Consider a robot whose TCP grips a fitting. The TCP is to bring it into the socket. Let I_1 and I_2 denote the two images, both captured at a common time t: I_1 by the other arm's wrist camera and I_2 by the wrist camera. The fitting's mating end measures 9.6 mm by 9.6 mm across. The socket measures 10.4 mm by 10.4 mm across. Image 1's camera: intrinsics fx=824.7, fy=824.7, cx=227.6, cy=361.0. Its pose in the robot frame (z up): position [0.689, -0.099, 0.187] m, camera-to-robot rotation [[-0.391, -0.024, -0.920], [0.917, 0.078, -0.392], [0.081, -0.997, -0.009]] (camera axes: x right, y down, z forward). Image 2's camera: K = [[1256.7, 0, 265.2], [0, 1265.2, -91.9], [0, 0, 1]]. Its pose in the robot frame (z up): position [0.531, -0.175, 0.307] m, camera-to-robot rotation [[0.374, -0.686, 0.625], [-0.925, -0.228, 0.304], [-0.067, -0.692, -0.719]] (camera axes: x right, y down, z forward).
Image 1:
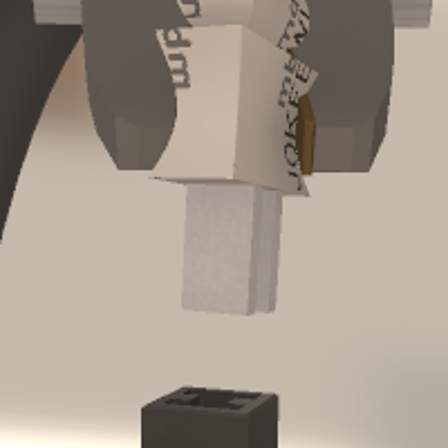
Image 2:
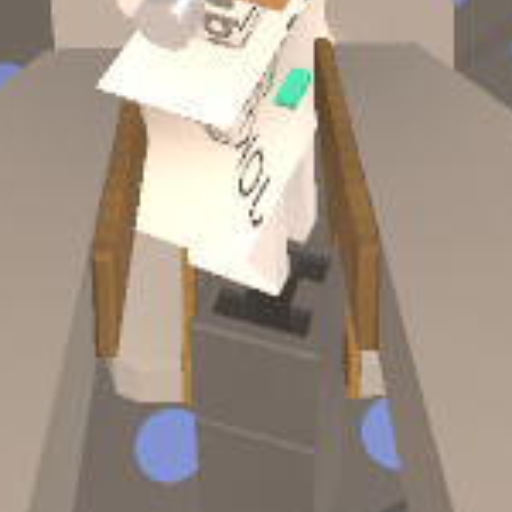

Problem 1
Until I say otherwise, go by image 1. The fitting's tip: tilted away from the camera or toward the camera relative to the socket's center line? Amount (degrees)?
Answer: Toward, 1°
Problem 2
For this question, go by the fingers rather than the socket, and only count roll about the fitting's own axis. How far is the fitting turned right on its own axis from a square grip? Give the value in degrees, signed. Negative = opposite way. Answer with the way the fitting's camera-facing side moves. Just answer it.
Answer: -26
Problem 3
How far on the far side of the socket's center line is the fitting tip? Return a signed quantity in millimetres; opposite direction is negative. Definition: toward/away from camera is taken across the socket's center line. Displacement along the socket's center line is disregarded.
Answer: +3.4
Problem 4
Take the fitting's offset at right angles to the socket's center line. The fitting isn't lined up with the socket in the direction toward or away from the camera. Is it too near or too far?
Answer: Too far
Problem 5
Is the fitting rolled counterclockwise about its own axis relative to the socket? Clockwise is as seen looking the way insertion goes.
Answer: No
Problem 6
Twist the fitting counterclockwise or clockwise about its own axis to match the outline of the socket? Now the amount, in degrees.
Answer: Counterclockwise, 7°
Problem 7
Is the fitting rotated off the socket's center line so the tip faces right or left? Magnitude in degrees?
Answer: Left, 2°
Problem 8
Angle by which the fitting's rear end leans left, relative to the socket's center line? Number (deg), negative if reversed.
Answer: -2
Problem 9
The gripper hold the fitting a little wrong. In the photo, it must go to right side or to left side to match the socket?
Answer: Left side
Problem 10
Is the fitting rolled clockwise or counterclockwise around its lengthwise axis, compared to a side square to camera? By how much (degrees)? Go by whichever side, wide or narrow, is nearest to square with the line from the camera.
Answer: Clockwise, 25°
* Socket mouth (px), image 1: x=212, y=398
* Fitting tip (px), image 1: x=229, y=311
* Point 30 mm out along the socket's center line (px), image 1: x=215, y=168
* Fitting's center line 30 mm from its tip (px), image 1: x=242, y=80
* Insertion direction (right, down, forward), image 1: [-0.02, 0.99, 0.16]
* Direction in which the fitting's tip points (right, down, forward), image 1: [-0.06, 0.99, 0.14]
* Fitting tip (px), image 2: x=253, y=244
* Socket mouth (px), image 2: x=272, y=285
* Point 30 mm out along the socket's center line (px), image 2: x=272, y=87
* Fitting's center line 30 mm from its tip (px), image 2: x=236, y=27
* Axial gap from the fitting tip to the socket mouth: 11.4 mm
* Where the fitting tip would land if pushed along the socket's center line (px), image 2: x=254, y=313
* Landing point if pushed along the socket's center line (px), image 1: x=227, y=394
